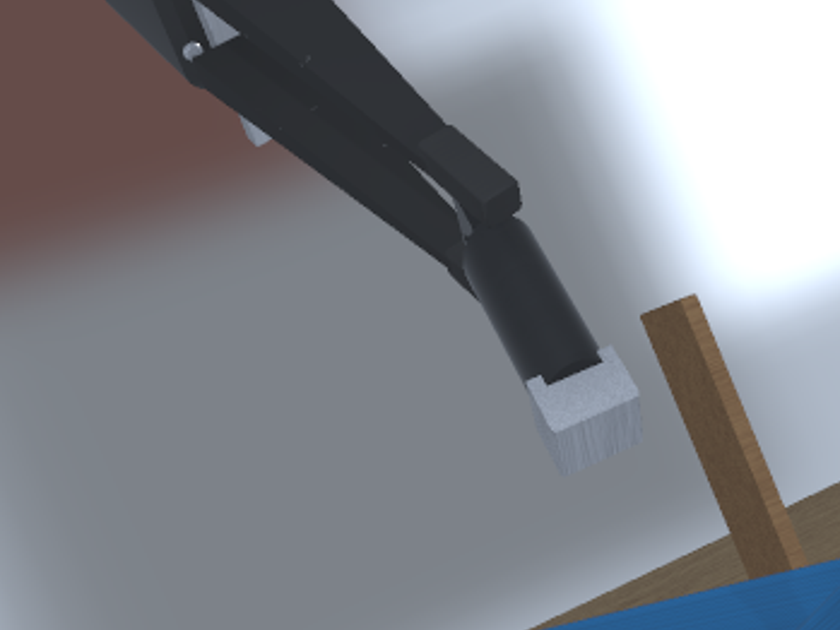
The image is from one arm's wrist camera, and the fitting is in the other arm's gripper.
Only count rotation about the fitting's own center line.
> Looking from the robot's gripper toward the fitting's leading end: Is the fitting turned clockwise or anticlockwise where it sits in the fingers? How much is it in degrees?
1° clockwise
